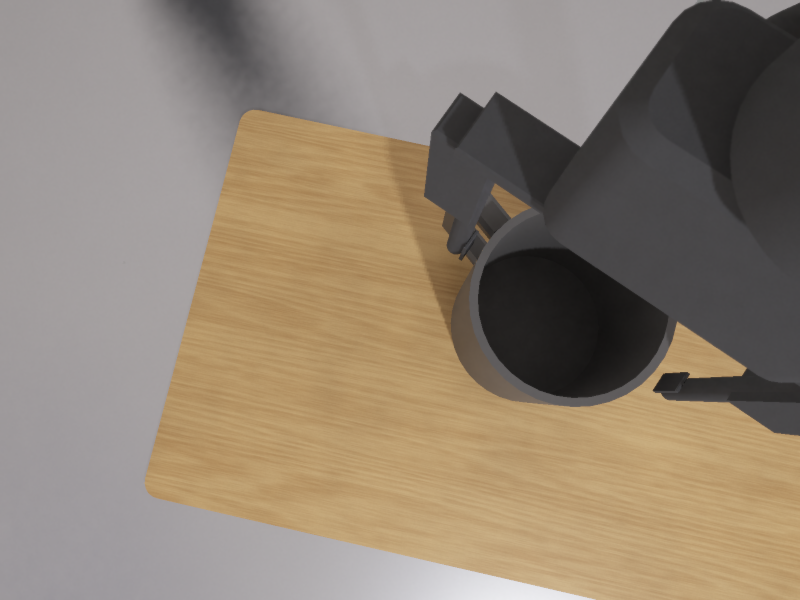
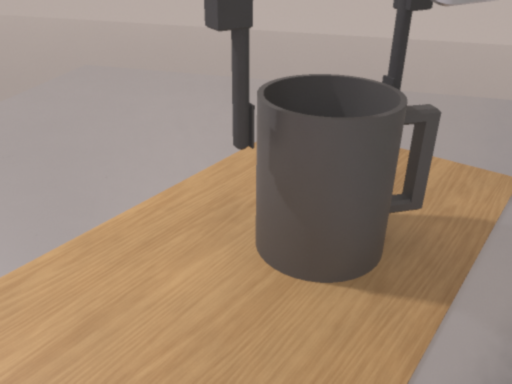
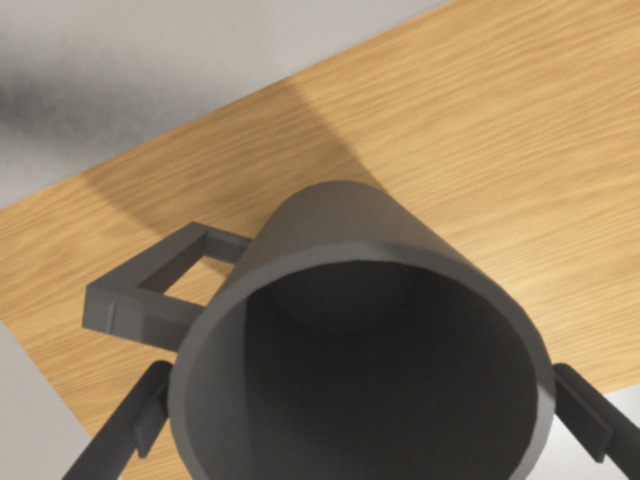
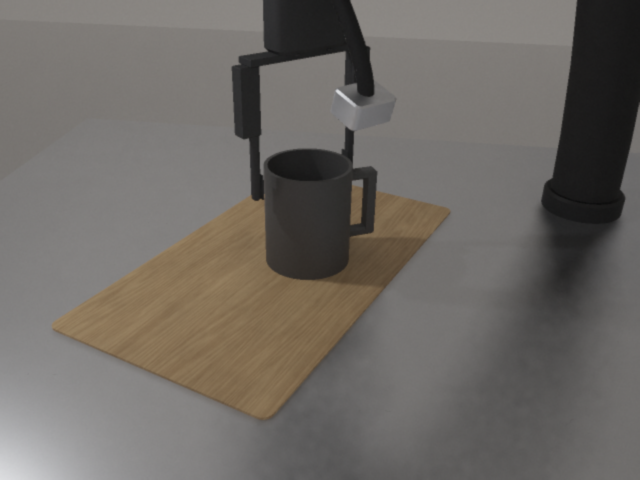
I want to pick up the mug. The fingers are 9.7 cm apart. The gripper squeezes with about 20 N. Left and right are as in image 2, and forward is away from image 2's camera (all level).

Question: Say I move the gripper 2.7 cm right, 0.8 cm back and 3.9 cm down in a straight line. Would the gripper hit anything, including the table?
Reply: Yes
